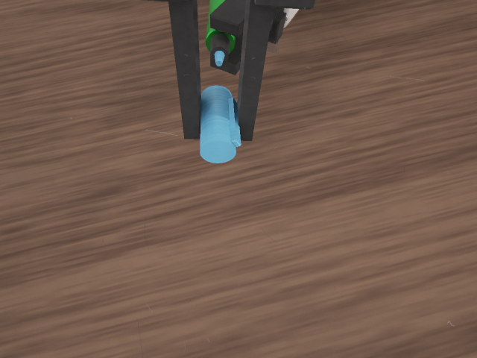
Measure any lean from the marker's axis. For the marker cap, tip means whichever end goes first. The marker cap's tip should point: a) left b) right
b

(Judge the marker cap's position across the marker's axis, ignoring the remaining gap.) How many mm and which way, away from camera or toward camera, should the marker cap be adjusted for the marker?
2 mm away from the camera.

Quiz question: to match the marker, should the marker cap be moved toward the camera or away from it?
Away from it

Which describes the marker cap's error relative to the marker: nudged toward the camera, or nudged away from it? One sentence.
It's nudged toward the camera.
